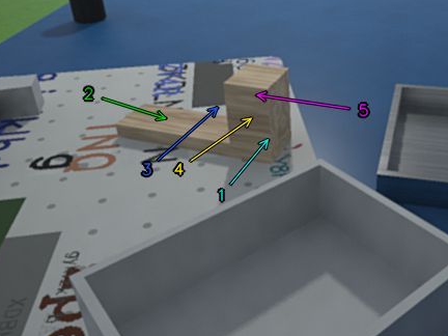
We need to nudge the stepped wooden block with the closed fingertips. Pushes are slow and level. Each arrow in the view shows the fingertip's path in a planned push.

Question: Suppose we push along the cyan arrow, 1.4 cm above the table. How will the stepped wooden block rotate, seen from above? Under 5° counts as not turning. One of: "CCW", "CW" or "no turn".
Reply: CCW
